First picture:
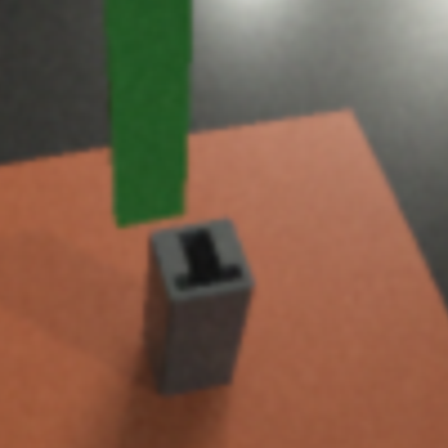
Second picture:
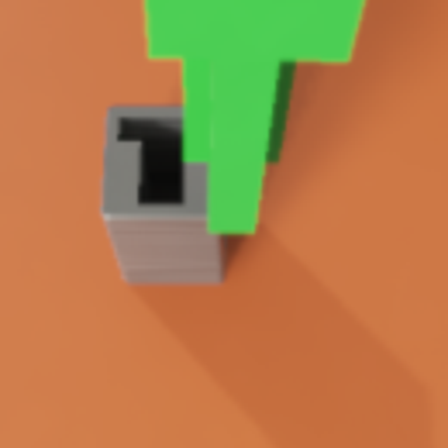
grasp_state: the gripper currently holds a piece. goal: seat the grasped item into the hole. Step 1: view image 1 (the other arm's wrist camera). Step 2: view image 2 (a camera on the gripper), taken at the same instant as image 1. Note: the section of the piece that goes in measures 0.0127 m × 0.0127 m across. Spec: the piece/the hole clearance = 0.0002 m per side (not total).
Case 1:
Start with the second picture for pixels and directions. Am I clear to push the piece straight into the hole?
No. Tilt the piece's top 2 deg left, pivoting on its leading end. Move the piece 9.1 mm left and 8.8 mm to the far side. Then push it straight in.
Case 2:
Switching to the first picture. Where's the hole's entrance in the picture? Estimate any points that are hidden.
(201, 257)
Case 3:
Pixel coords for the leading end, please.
(142, 195)
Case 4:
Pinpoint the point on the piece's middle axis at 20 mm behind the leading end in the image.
(142, 122)
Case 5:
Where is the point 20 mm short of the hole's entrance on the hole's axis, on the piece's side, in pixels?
(211, 190)
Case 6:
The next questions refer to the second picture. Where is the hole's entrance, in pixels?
(162, 160)
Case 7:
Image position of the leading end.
(231, 185)
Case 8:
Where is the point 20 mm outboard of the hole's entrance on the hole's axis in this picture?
(153, 110)
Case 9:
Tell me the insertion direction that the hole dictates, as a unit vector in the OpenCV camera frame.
[0.00, 0.48, 0.88]
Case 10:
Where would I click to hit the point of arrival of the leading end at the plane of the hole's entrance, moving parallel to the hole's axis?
(233, 211)
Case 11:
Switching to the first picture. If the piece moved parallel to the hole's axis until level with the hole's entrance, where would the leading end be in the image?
(140, 235)
